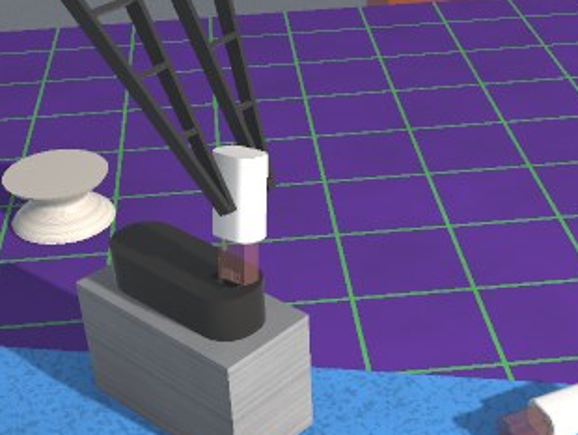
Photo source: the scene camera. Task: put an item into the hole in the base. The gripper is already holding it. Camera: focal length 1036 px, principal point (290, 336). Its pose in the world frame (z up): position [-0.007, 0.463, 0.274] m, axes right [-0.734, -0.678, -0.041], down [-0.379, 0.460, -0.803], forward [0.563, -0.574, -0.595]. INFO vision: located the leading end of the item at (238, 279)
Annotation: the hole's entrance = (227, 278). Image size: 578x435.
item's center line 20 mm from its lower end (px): (238, 221)
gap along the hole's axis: 4.4 mm
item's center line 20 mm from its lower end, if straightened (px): (233, 226)
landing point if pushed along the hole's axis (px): (238, 290)
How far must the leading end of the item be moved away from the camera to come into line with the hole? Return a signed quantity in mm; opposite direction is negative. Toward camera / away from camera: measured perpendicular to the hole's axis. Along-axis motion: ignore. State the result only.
7.7
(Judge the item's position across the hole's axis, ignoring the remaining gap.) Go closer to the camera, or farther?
Farther.
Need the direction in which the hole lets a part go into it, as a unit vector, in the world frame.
[0.00, 0.00, -1.00]
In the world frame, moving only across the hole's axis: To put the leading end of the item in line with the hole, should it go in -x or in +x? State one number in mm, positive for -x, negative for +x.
-8.1
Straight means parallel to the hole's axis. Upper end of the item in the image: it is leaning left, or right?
right
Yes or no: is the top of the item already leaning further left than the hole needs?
no
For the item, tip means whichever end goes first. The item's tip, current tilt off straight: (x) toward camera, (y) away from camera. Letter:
x
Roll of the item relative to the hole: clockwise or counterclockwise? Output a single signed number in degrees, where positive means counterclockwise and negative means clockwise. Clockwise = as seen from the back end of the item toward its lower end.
2
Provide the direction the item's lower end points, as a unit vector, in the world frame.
[-0.09, 0.20, -0.98]
